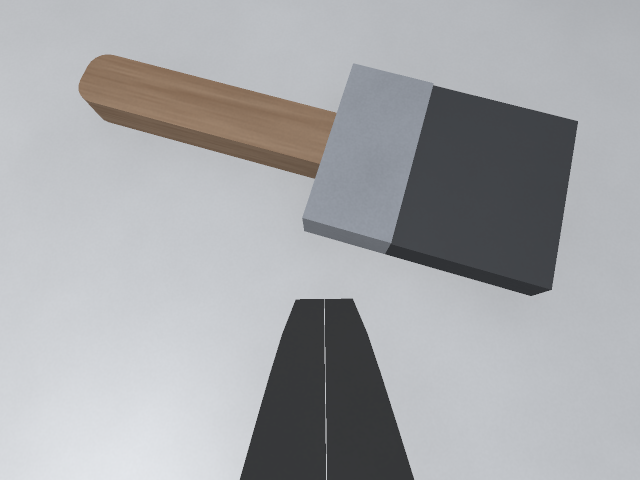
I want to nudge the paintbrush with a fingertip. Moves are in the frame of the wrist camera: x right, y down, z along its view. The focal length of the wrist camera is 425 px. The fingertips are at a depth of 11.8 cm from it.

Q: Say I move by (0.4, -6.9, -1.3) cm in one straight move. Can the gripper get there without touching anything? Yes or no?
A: Yes

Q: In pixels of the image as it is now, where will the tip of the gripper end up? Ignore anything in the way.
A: (342, 46)

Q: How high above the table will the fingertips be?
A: 3.9 cm

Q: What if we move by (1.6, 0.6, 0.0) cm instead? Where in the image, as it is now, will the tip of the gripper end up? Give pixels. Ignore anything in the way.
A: (382, 338)
